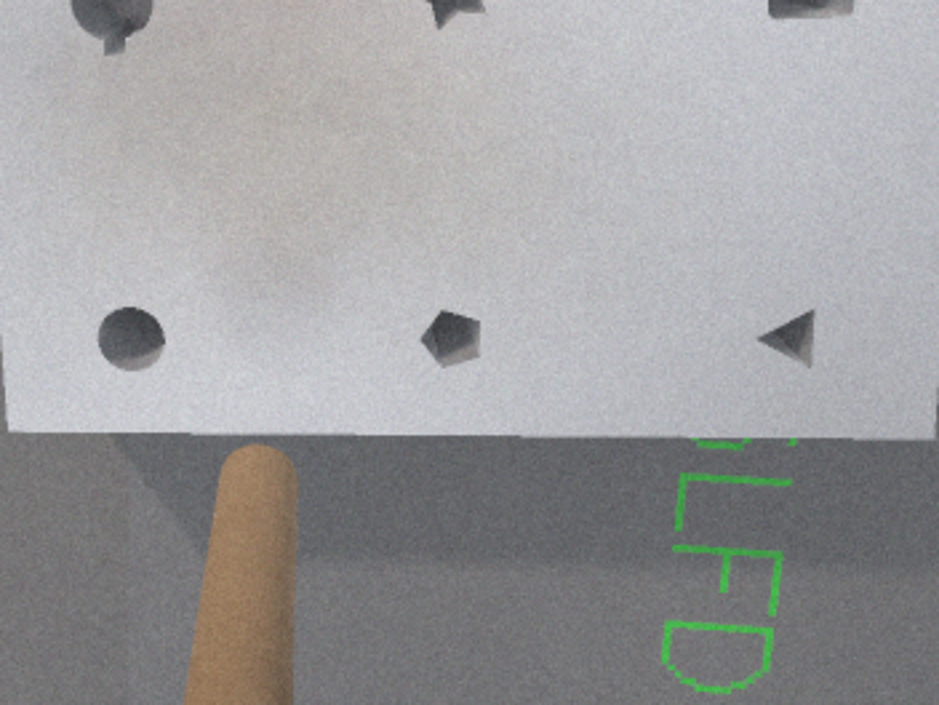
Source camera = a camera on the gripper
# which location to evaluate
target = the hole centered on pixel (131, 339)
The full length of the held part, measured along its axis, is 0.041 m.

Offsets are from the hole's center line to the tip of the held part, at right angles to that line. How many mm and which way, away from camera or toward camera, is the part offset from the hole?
0.7 mm away from the camera.
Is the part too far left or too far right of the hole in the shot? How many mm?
Right, 12.2 mm
